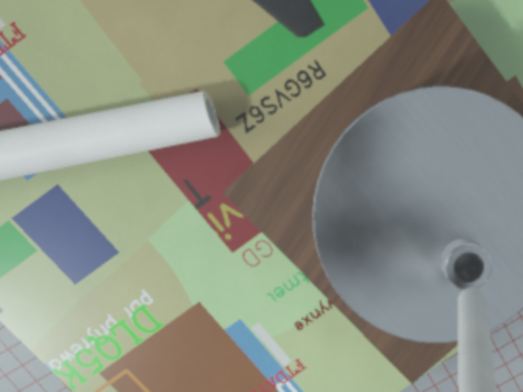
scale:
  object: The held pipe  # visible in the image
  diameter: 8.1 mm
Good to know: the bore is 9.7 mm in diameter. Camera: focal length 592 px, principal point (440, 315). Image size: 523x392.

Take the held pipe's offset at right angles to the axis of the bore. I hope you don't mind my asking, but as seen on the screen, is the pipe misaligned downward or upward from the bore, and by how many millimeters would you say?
Downward, 7.4 mm

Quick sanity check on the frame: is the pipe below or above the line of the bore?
Below

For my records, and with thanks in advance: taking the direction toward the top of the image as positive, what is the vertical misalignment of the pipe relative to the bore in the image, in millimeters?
-7.4 mm

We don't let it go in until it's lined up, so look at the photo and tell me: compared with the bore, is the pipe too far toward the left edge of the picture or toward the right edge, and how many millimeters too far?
Toward the left edge, 1.1 mm

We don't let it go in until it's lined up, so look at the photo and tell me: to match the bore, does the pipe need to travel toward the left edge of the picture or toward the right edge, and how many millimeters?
Toward the right edge, 1.1 mm

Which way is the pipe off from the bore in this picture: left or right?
left

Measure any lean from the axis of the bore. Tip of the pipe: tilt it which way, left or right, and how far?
10° to the left

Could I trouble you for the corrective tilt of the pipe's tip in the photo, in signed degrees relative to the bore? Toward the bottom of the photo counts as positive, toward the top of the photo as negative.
+6°

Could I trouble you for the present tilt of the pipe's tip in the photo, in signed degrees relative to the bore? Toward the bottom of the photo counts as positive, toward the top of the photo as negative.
-6°
